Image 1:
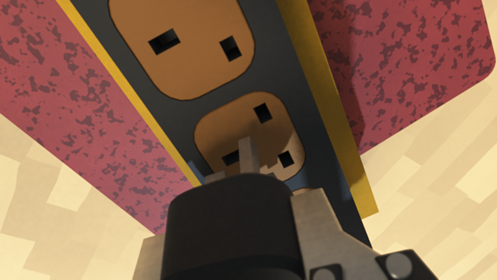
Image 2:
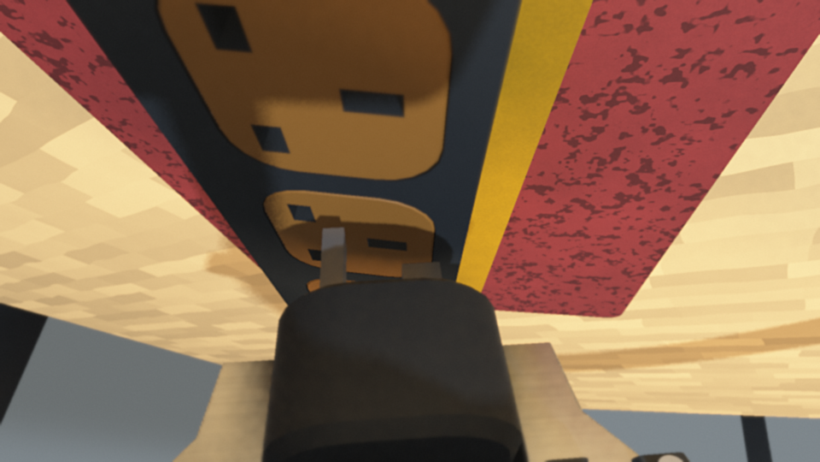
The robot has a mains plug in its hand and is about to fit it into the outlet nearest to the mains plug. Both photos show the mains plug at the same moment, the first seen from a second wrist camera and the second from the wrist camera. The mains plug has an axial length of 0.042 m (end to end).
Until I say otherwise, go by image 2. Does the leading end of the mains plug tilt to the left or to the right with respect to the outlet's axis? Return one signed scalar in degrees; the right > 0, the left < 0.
-8
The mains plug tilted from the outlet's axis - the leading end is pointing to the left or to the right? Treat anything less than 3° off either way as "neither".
Left
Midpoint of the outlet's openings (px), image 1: [252, 148]
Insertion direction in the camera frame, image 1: [-0.13, -0.47, 0.87]
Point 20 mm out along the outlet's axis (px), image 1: [260, 179]
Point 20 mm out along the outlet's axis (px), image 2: [337, 329]
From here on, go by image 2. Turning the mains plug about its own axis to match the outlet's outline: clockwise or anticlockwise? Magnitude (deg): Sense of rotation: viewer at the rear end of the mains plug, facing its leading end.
0°
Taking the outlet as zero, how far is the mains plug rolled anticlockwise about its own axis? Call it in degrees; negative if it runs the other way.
0
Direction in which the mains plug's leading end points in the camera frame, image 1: [-0.07, -0.74, 0.67]
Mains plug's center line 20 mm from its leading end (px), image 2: [389, 353]
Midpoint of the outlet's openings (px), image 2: [353, 241]
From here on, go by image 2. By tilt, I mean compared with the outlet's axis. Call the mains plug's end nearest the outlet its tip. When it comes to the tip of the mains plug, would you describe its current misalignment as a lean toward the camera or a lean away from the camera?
Away
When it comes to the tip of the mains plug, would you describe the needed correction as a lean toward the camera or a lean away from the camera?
Toward
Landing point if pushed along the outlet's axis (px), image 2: [389, 242]
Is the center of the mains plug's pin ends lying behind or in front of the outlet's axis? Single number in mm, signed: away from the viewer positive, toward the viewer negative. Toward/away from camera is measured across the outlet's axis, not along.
-2.2
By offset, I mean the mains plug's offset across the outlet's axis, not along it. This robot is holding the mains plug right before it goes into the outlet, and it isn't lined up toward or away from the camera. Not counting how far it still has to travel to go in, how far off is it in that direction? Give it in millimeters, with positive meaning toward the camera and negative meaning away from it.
+2.2 mm
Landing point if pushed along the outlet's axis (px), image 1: [234, 160]
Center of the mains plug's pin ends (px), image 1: [235, 169]
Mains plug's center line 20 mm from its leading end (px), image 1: [238, 219]
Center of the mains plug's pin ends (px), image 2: [385, 268]
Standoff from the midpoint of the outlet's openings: 6.2 mm
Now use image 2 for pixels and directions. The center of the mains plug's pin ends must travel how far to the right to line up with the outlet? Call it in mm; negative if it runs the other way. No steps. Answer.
-7.8
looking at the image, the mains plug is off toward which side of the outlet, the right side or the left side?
the right side
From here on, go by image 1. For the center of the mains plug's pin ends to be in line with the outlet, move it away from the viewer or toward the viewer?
Toward
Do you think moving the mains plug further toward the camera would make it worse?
No
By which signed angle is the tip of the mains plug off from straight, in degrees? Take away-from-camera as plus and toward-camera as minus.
-19°
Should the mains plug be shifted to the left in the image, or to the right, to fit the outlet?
It should be shifted to the right.
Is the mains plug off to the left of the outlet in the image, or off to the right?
It's off to the left.
